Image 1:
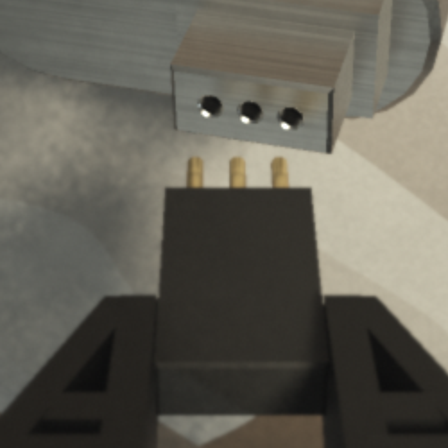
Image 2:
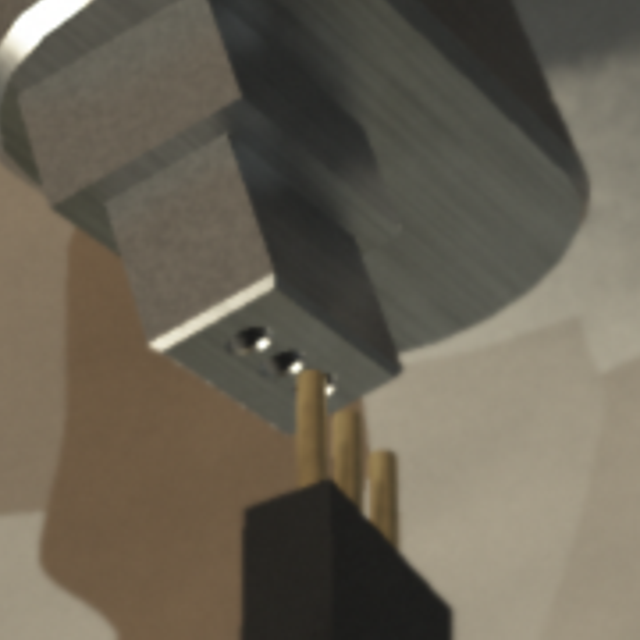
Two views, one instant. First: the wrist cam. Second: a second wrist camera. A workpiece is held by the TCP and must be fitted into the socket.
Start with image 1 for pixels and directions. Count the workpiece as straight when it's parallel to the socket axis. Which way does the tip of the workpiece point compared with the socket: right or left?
Left
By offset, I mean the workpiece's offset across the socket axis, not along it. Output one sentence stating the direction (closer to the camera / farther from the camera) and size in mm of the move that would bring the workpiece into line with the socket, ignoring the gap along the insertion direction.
Move it 2.1 mm closer to the camera.
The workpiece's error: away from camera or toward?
Away from the camera.
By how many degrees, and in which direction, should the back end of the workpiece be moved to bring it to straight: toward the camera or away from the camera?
15°, away from the camera
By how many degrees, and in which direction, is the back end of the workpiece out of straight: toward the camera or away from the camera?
15°, toward the camera
